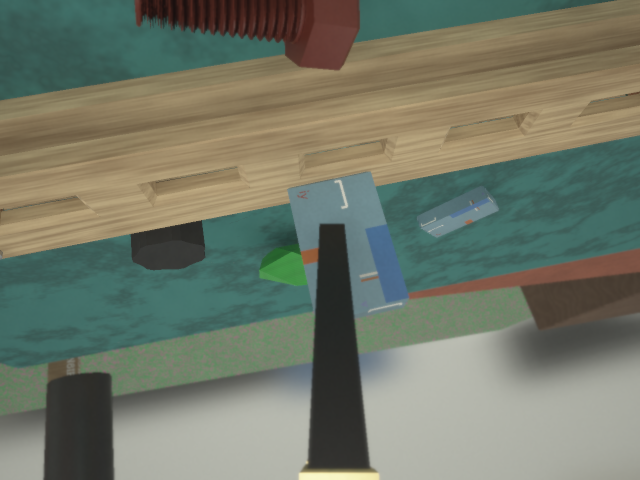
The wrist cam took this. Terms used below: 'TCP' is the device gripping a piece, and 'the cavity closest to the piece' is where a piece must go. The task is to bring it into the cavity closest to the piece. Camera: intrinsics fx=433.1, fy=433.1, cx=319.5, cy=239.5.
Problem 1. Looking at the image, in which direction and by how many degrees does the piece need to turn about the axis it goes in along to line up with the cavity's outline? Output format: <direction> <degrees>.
clockwise 2
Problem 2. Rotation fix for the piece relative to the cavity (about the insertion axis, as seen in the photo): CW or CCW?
CW
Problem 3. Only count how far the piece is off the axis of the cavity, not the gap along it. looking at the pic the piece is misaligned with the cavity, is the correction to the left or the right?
to the right
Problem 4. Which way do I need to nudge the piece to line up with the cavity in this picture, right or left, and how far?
Right, 7 mm
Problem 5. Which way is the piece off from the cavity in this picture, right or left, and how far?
Left, 7 mm
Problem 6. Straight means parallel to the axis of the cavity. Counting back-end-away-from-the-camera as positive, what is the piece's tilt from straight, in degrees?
2 degrees
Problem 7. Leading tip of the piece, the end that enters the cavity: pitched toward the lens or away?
Toward the lens
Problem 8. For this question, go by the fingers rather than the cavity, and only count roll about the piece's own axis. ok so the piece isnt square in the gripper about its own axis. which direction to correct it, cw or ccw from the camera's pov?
cw
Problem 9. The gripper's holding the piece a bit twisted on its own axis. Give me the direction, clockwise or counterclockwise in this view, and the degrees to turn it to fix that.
Clockwise, 2°
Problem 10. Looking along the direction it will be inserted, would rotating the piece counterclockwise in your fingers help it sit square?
No
